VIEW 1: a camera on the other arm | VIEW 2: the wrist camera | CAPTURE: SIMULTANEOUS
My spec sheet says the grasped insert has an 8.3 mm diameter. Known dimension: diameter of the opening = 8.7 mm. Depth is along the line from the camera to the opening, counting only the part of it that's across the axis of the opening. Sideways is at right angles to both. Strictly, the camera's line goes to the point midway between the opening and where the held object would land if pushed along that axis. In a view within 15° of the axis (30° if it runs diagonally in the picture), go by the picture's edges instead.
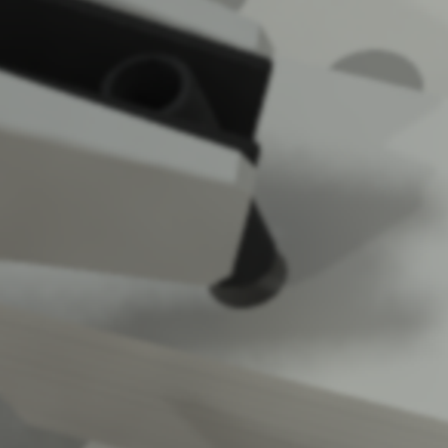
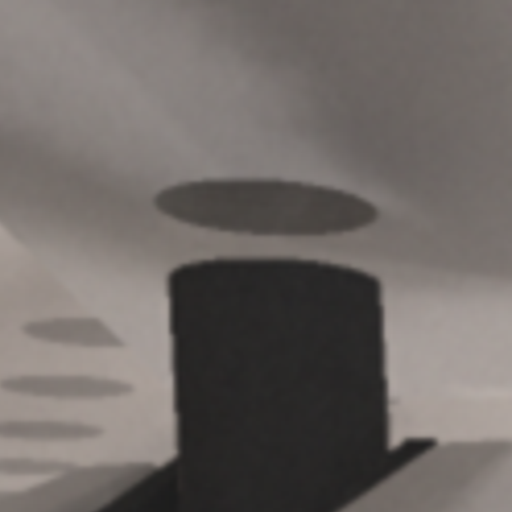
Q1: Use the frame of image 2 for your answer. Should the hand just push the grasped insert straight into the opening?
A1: Yes. It's lined up and straight, so slide it straight in.
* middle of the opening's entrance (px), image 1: x=247, y=275
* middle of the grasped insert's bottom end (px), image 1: x=237, y=255
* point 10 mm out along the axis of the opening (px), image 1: x=215, y=215
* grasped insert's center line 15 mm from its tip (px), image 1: x=185, y=159
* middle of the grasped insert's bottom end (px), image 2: x=277, y=282
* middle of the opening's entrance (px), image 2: x=268, y=208
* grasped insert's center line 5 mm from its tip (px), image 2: x=283, y=396
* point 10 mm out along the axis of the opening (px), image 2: x=281, y=437
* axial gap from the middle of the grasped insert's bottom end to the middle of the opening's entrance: 3 mm
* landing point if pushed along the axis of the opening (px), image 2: x=272, y=208
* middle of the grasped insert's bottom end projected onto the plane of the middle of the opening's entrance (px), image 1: x=247, y=273
